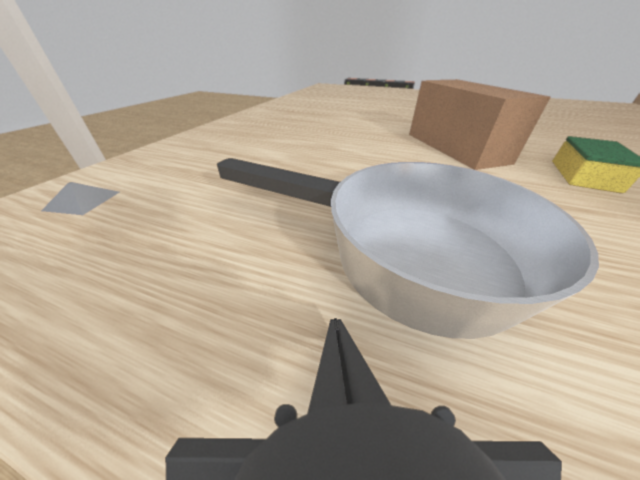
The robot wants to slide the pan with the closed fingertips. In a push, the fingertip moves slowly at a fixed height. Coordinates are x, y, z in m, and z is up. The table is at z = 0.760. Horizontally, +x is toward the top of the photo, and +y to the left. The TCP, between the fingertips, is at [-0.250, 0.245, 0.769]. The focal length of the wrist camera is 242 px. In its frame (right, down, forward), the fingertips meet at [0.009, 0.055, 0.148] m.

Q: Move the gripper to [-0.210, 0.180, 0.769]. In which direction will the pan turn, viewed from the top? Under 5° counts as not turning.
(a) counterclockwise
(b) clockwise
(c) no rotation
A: a

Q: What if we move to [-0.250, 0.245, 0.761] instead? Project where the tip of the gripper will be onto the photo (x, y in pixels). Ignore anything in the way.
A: [334, 335]

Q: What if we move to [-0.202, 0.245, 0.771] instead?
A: [332, 269]

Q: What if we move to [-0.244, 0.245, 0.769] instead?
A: [334, 321]

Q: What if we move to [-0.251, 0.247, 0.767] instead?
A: [331, 332]
